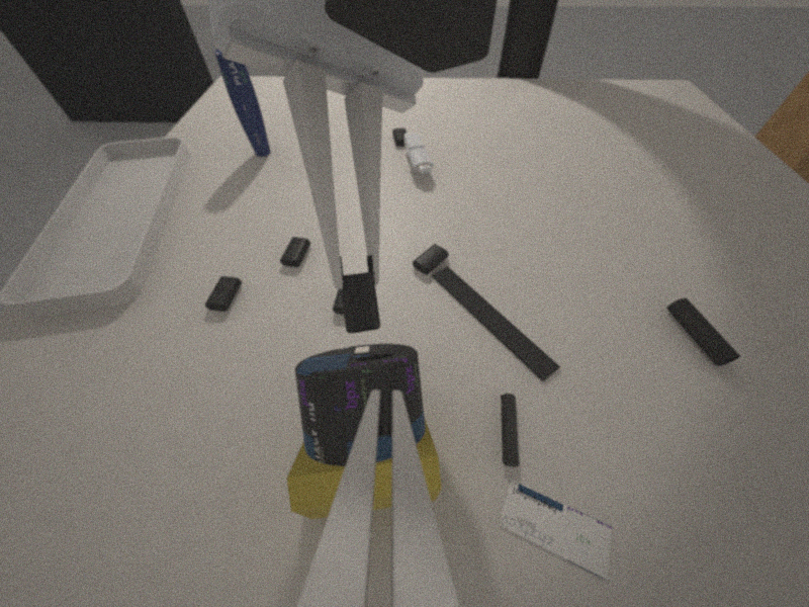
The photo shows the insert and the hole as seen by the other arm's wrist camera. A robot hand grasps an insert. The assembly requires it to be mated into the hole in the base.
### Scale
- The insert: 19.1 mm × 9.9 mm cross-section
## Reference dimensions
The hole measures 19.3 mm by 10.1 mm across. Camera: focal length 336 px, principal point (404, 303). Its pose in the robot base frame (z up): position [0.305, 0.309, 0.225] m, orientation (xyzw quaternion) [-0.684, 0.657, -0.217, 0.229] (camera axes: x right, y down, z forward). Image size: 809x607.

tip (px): (363, 330)
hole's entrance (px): (374, 357)
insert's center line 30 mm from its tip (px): (356, 275)
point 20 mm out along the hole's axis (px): (369, 320)
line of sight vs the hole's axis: 78 degrees
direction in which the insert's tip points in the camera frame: [0.13, 0.99, 0.07]
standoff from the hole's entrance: 14.5 mm
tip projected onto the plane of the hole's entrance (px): (366, 356)
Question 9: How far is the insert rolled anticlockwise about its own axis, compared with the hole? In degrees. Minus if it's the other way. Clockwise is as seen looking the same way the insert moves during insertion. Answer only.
+5
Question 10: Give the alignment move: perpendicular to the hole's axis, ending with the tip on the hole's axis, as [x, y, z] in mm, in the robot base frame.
[-1.5, -4.3, 2.6]
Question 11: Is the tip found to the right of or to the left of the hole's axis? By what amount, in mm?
left, 3.8 mm
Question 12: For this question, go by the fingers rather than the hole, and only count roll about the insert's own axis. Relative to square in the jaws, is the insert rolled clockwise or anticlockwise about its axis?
clockwise
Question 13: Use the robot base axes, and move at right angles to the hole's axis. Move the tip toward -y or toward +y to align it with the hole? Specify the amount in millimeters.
-y, 4.3 mm
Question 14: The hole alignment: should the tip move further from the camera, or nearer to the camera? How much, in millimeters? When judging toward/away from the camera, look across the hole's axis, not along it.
Unclear from this view: somewhere between 8.0 mm nearer and 3.0 mm further. A closer look or another angle would help.
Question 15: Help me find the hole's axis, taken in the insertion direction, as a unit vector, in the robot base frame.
[-0.75, -0.13, -0.65]
